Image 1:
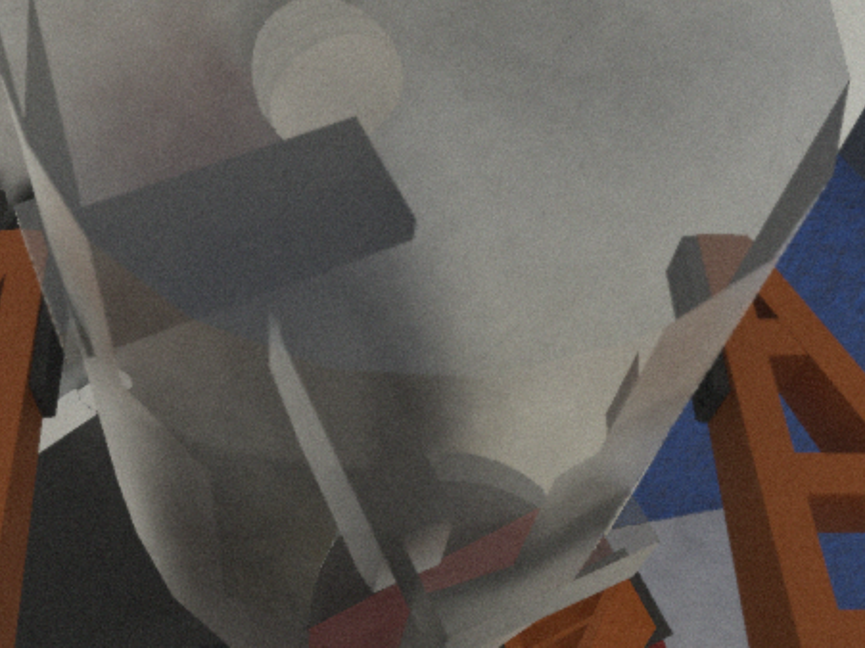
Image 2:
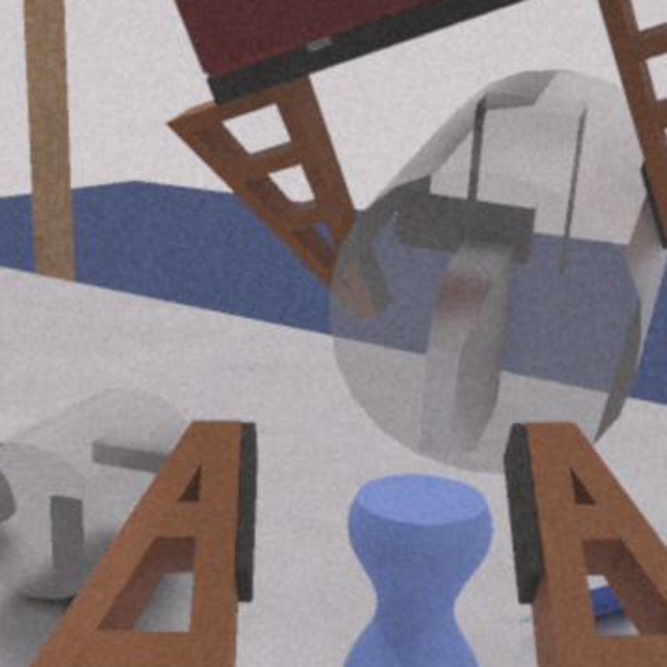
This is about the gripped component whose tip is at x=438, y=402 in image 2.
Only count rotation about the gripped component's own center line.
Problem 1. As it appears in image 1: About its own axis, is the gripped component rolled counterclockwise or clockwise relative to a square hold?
counterclockwise

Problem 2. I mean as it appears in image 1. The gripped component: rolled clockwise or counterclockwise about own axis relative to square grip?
counterclockwise

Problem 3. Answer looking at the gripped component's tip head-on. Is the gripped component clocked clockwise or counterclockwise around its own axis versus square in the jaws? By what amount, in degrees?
24° clockwise
